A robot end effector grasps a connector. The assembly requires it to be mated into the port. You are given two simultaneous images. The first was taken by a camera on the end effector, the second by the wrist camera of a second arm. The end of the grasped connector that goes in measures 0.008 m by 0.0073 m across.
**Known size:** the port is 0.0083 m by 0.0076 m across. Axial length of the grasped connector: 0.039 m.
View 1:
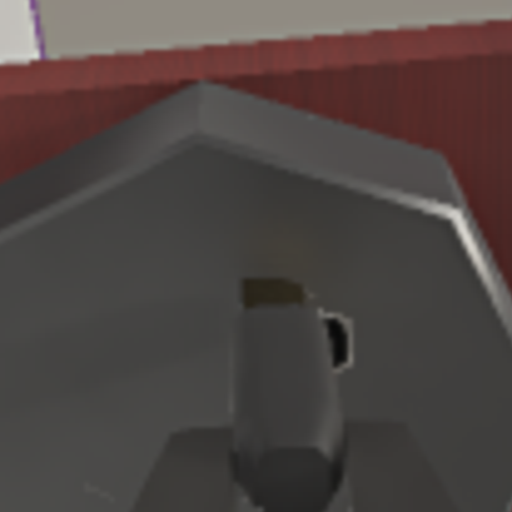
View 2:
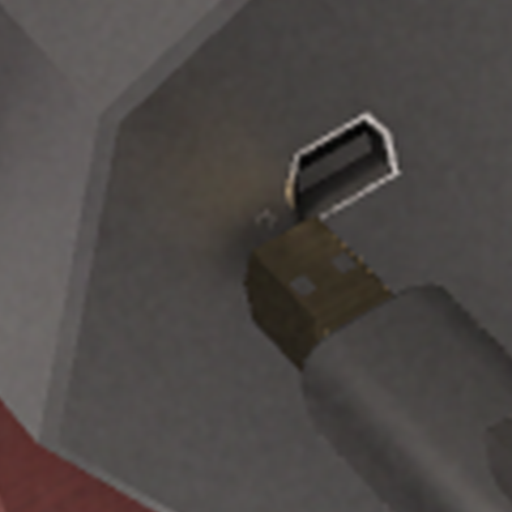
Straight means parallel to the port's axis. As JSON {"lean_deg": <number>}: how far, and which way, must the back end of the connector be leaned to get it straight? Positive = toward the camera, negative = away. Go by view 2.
{"lean_deg": -2}

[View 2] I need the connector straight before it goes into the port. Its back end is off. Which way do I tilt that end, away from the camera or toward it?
Away from the camera.

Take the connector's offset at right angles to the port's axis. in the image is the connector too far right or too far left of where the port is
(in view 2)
too far left

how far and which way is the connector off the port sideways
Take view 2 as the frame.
7.6 mm left

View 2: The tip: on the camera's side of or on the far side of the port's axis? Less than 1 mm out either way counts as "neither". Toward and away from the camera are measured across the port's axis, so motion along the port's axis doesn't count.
far side

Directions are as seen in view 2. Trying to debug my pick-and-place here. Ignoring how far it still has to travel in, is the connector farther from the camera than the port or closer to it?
Farther
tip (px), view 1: [273, 307]
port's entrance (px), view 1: [316, 344]
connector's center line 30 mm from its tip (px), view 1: [287, 437]
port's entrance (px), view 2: [339, 168]
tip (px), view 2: [289, 262]
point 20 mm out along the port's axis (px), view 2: [490, 327]
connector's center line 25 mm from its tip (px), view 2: [475, 459]
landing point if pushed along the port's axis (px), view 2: [277, 249]
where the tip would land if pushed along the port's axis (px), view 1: [272, 300]
